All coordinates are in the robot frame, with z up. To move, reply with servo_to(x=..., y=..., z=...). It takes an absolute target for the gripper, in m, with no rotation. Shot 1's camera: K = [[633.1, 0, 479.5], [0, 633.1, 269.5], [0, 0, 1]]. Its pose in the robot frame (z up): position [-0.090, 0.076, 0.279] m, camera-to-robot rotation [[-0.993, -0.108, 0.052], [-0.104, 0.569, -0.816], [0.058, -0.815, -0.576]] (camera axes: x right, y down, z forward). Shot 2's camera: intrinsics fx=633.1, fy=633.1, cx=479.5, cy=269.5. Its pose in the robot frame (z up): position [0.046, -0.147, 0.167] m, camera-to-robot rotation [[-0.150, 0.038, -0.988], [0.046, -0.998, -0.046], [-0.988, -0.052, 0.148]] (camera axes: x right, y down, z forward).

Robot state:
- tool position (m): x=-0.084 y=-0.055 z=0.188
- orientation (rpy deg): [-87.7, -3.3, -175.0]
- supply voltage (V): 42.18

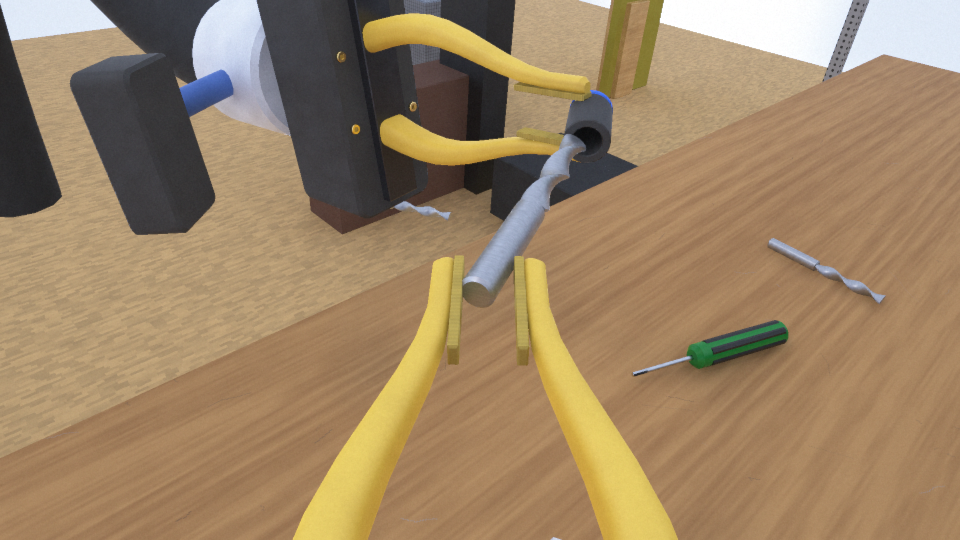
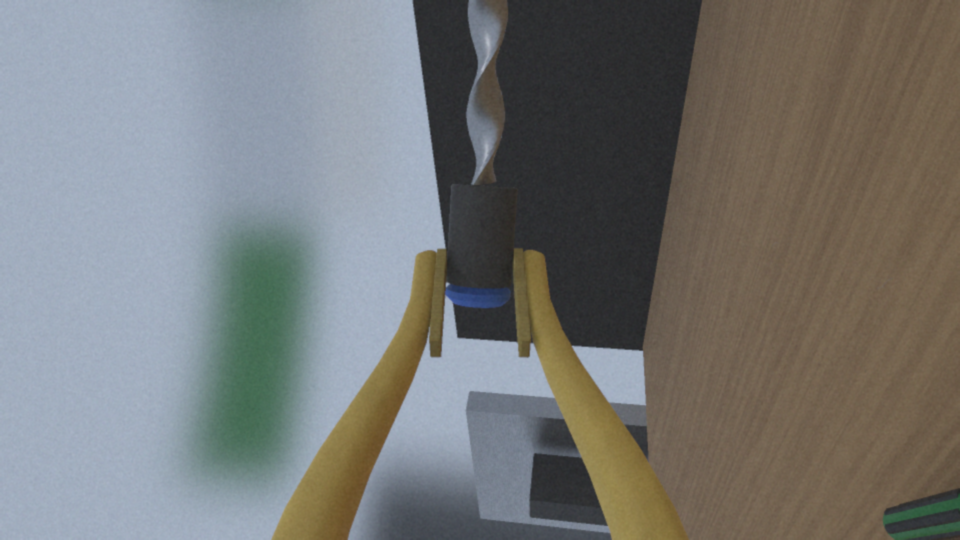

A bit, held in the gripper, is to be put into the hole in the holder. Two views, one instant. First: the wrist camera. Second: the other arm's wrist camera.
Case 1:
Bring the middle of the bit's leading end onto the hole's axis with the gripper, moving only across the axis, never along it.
servo_to(x=-0.088, y=-0.055, z=0.188)
